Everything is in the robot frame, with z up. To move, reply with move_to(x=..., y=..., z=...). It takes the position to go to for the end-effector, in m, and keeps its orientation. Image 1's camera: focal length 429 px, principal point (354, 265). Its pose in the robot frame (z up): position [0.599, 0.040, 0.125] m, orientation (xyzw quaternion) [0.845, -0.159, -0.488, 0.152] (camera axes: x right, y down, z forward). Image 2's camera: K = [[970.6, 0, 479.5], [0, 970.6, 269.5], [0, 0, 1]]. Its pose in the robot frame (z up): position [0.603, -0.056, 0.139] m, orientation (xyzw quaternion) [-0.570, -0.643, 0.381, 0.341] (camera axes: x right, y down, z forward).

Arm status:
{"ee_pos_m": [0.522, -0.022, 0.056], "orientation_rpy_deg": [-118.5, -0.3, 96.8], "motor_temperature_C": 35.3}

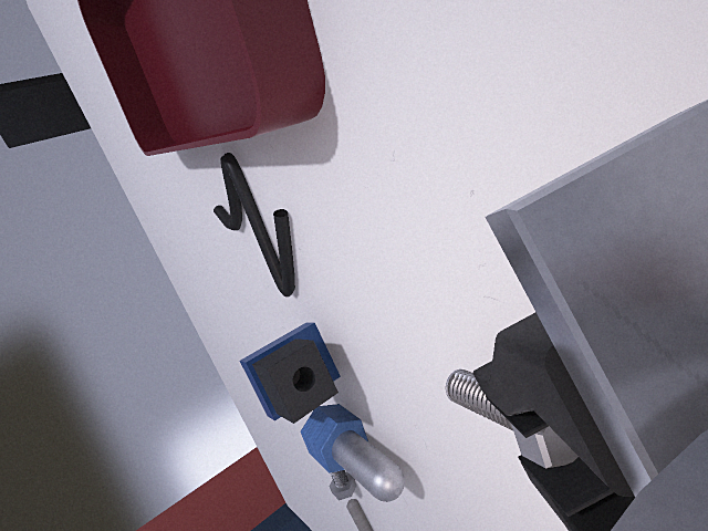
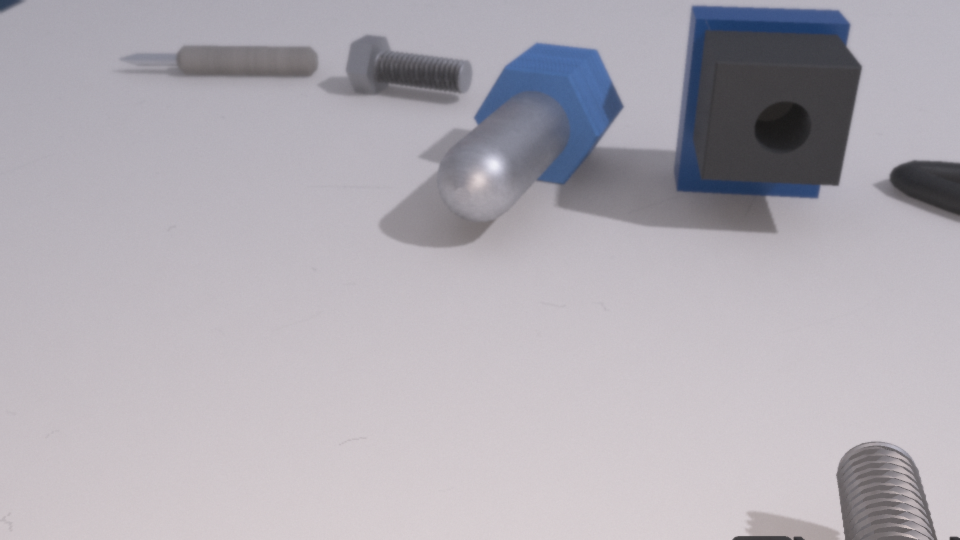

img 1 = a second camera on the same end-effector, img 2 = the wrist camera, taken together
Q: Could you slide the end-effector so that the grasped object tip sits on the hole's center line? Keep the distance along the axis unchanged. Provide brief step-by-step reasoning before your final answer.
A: Now at [0.522, -0.022, 0.056]
Move by [0.000, 0.000, 0.014]
x: 0.522 + 0.000 = 0.522
y: -0.022 + 0.000 = -0.022
z: 0.056 + 0.014 = 0.070
So: move_to(x=0.522, y=-0.022, z=0.070)
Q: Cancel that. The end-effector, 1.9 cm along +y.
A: move_to(x=0.522, y=-0.003, z=0.056)
